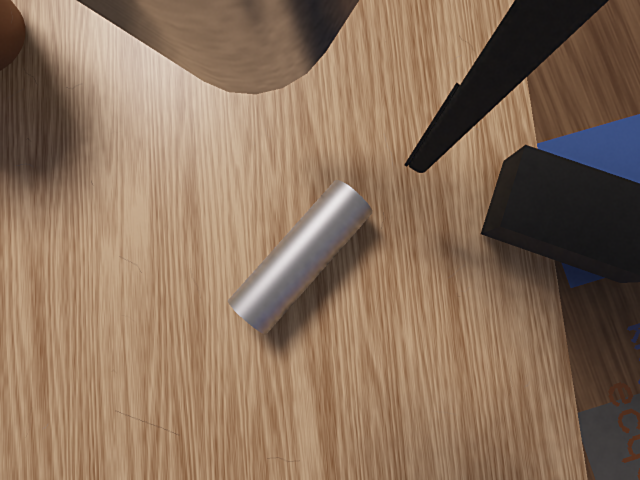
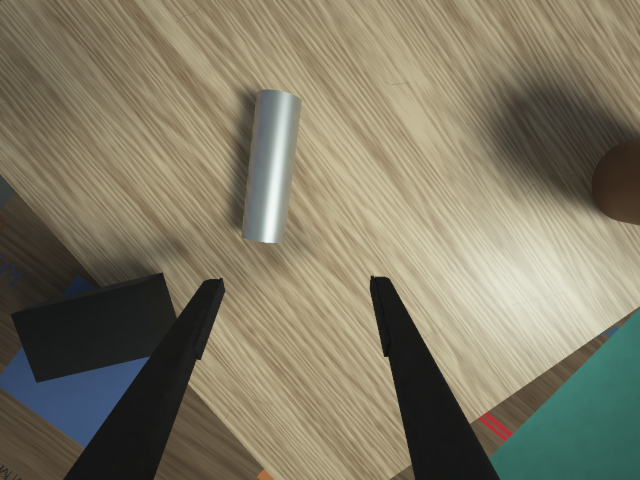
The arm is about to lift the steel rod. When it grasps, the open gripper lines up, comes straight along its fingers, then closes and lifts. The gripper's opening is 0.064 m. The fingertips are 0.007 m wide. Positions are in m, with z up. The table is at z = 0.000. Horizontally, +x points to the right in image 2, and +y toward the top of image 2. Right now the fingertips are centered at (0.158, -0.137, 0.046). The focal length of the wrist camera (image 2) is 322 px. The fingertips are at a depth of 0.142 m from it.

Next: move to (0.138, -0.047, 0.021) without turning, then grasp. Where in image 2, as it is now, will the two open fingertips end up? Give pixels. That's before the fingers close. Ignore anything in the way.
(191, 88) and (325, 86)

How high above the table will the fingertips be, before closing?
0.021 m

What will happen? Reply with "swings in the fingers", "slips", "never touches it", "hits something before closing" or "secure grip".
slips

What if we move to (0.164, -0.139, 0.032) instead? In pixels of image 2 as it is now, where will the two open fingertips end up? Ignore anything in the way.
(246, 280) and (378, 278)
